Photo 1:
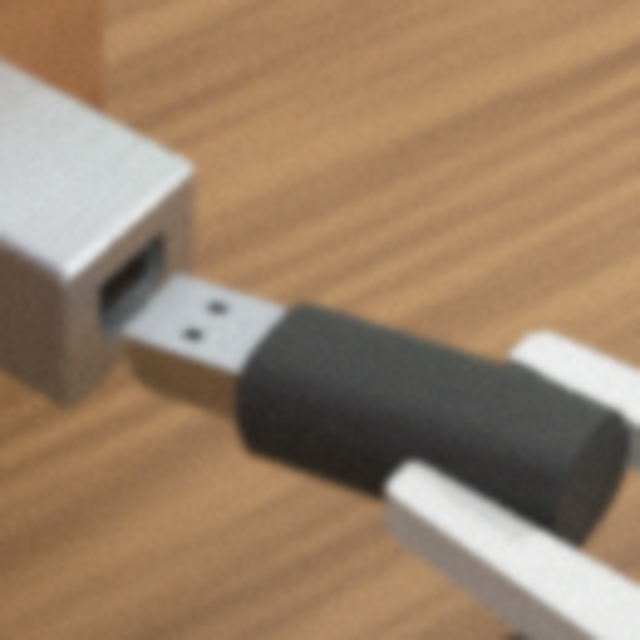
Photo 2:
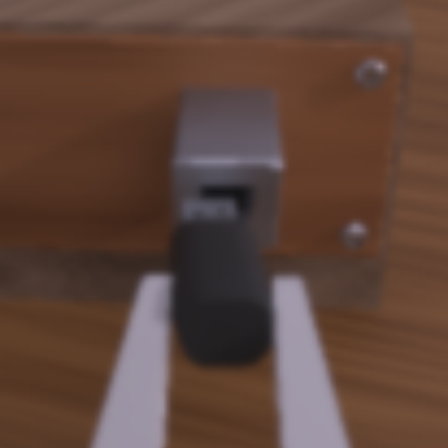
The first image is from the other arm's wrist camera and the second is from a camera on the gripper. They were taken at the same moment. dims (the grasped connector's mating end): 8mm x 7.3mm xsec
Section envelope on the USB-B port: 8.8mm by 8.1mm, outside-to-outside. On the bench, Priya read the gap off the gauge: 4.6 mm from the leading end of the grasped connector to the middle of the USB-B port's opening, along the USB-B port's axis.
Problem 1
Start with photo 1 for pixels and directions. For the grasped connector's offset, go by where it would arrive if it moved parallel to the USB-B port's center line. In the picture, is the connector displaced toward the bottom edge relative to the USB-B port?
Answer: Yes
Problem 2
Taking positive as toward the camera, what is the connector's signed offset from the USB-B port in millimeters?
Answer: +2 mm
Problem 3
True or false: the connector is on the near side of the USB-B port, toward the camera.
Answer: True
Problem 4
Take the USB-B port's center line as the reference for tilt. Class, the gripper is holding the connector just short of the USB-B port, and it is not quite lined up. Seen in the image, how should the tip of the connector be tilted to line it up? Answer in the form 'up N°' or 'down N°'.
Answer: up 10.0°
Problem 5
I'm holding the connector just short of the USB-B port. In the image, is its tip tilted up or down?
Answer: Down
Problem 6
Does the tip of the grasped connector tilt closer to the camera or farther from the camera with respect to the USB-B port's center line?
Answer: farther
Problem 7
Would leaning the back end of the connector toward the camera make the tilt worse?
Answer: Yes
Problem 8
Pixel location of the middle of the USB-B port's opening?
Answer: (132, 290)
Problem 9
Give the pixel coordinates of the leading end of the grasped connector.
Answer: (154, 335)
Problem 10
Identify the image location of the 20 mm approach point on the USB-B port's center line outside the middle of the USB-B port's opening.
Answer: (326, 402)
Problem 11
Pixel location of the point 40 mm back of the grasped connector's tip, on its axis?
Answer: (590, 482)
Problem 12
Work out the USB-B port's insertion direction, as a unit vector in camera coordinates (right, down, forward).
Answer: [-0.78, -0.45, 0.43]
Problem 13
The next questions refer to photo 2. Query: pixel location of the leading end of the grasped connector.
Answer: (208, 221)
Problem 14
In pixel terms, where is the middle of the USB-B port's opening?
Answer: (226, 206)
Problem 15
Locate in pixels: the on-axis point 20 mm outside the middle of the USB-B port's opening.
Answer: (226, 276)
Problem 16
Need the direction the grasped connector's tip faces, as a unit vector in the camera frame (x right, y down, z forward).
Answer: [-0.08, -0.34, 0.94]
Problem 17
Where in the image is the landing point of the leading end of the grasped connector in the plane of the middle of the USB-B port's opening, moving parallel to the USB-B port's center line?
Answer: (208, 206)
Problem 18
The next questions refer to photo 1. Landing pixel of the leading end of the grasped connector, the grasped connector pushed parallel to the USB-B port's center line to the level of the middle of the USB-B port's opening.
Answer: (110, 310)
